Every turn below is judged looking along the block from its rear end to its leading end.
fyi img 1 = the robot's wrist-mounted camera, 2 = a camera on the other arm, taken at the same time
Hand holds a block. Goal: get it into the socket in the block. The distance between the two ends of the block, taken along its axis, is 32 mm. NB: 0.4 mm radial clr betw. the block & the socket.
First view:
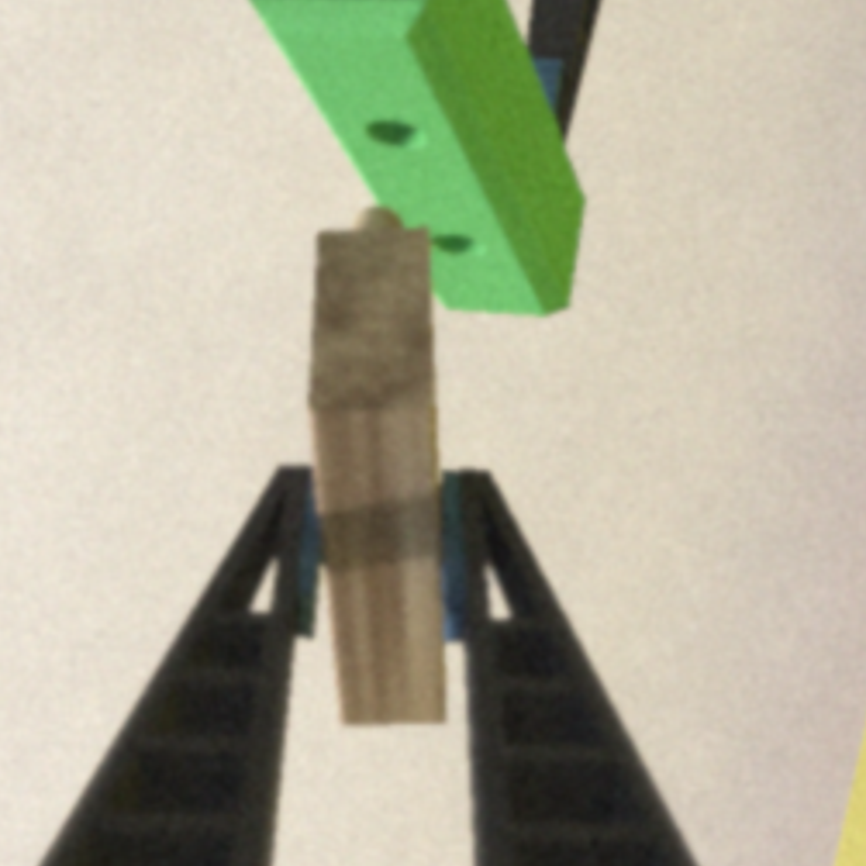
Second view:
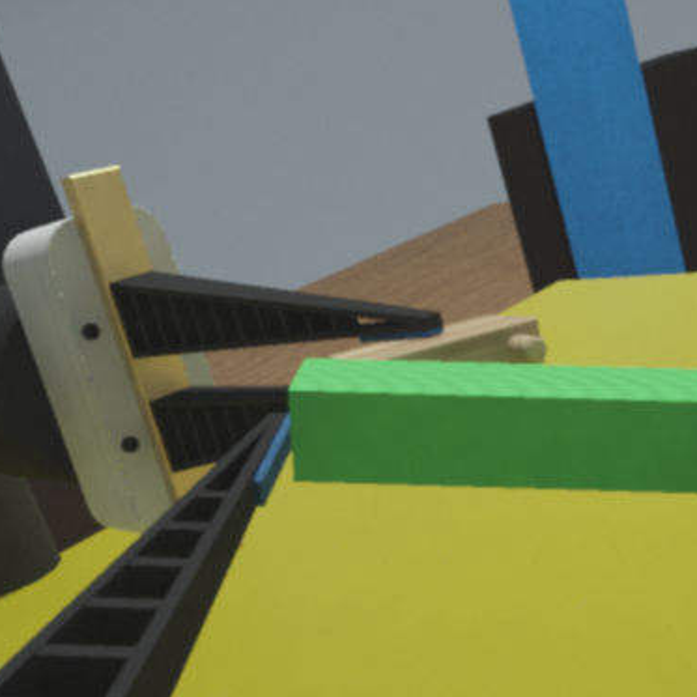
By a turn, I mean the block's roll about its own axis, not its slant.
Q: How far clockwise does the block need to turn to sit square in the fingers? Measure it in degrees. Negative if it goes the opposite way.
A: 4.0
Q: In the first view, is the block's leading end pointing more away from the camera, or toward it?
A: away
